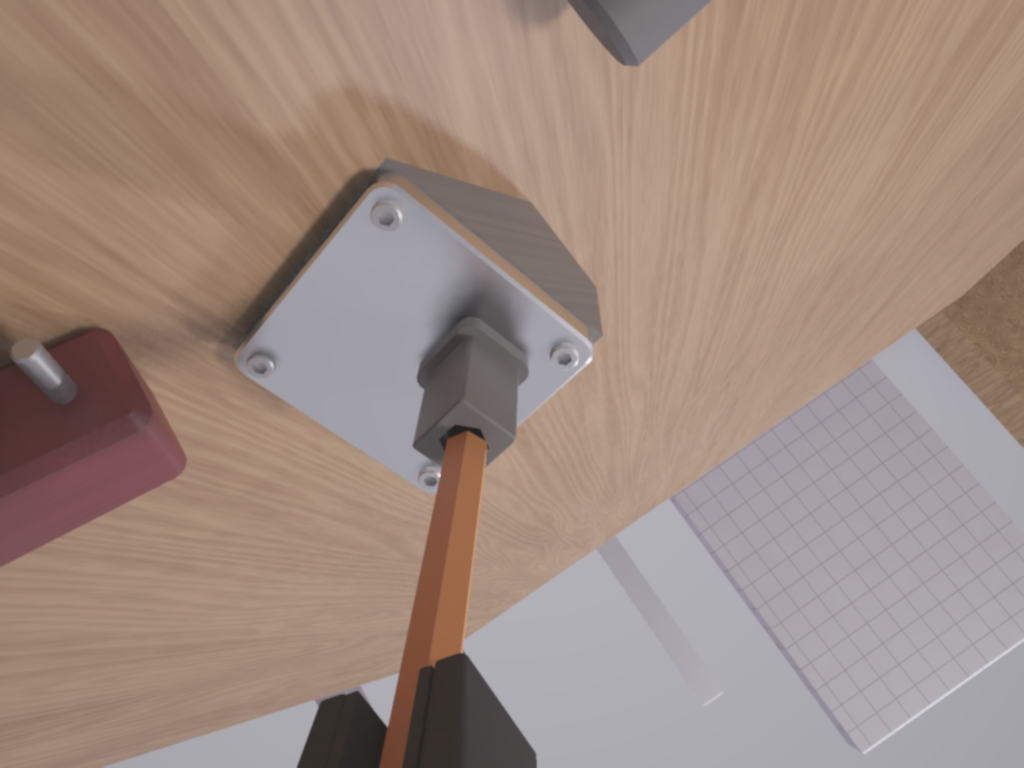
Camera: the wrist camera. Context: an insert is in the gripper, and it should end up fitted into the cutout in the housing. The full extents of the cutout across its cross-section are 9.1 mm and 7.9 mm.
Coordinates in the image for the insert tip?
(466, 450)
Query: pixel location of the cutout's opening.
(463, 443)
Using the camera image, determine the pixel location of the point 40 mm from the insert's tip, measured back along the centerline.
(441, 607)
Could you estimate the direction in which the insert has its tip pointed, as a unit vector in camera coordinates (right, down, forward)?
[0.04, -0.46, 0.89]
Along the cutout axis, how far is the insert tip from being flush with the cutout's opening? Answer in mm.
0.6 mm
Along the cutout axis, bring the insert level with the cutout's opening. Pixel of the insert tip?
(467, 448)
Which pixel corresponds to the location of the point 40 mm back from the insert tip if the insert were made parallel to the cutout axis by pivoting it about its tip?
(445, 630)
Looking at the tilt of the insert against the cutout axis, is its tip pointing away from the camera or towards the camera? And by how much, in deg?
away, 6°
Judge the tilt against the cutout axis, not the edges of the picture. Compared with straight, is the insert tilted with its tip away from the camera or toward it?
It's tilted with its tip away from the camera.
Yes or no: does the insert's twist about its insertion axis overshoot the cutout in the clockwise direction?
Yes
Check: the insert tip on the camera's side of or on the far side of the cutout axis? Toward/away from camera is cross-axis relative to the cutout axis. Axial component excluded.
far side
